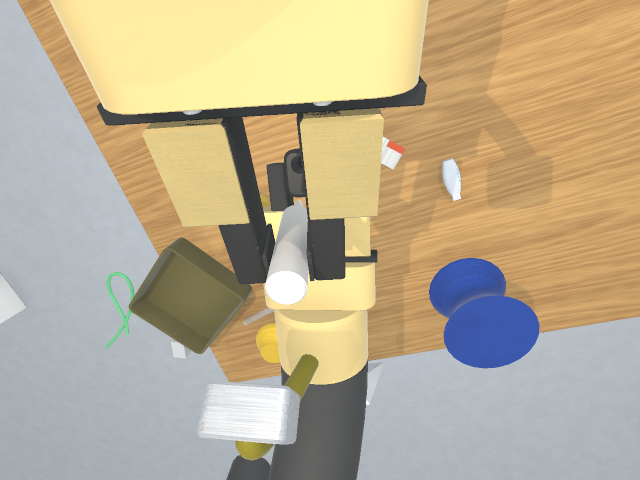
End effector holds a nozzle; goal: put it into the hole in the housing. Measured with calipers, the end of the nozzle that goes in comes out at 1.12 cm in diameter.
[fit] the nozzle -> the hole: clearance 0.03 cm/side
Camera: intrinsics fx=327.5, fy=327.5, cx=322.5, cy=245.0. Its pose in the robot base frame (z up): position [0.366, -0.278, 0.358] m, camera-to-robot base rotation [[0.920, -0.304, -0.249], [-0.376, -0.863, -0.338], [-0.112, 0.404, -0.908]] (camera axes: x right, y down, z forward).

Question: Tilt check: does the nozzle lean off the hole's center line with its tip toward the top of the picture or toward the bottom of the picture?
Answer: Up

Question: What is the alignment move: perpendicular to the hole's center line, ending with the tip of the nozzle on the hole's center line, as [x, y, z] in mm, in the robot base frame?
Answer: [2.1, 18.6, -1.6]

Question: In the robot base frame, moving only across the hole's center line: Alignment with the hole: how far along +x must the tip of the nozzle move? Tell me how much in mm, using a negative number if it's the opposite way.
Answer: +2.1

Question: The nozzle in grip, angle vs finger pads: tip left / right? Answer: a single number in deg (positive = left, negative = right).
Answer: 0.0

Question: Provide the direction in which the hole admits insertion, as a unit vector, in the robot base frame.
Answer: [-0.01, -0.09, -1.00]

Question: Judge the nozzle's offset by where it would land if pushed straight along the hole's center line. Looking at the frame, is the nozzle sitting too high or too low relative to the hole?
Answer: Too low

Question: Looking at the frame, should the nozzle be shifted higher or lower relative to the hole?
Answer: Higher

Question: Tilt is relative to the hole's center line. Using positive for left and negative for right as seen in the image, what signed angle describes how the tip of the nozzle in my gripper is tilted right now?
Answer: 7.7°

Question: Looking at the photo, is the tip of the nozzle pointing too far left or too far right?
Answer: It's pointing too far left.

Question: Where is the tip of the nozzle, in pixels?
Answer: (299, 201)

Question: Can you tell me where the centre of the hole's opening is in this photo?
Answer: (299, 164)

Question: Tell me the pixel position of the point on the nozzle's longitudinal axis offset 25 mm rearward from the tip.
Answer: (296, 220)

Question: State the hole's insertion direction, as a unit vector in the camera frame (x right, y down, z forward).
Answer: [0.13, -0.33, 0.94]

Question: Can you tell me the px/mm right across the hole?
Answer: 1.5

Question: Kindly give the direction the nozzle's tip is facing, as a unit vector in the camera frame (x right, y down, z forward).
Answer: [0.00, -0.51, 0.86]

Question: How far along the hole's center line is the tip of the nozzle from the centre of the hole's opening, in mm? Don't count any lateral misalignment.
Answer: Hard to tell from nearly end-on: probably 12 to 35 mm. A look from the side would settle it.

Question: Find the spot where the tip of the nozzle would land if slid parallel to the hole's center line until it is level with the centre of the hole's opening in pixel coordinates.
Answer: (307, 192)
